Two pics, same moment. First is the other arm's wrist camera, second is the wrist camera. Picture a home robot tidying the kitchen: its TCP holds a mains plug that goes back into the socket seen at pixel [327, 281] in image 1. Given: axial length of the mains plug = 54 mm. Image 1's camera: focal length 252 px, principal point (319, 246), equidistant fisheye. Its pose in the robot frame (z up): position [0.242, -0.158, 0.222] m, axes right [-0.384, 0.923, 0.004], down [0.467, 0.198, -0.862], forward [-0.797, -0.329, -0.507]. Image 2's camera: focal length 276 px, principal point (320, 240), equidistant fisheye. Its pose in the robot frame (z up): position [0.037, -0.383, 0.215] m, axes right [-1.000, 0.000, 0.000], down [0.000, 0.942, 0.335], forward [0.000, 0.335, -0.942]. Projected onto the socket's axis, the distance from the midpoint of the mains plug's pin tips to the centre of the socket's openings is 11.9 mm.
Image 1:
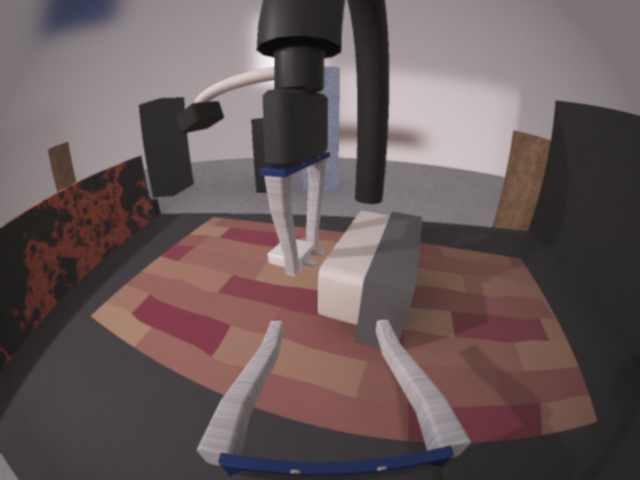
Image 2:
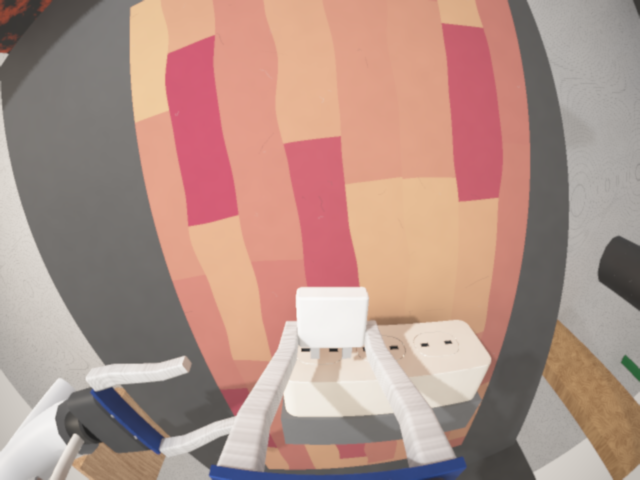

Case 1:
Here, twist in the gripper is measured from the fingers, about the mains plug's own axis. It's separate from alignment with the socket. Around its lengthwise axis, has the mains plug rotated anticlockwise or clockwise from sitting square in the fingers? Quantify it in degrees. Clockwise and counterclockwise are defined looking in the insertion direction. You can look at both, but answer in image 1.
0°

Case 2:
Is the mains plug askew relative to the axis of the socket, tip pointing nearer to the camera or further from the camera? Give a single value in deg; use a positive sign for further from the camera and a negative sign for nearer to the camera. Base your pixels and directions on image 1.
0

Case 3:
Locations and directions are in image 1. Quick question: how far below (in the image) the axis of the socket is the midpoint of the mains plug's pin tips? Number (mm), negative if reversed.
-21.5

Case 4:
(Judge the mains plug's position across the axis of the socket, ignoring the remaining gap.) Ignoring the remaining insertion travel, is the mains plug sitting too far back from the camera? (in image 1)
No.

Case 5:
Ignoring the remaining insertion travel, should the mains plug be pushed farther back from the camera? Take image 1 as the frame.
Yes.
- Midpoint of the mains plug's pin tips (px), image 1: (320, 259)
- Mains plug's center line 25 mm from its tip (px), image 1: (300, 254)
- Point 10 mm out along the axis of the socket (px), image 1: (319, 279)
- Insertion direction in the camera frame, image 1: [0.92, 0.20, -0.33]
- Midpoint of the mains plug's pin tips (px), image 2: (330, 357)
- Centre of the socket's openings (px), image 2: (319, 350)
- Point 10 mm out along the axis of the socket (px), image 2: (319, 340)
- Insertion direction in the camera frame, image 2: [0.00, 0.94, 0.34]
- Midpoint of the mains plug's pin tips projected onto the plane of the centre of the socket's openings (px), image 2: (330, 368)
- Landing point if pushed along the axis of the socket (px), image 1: (330, 262)
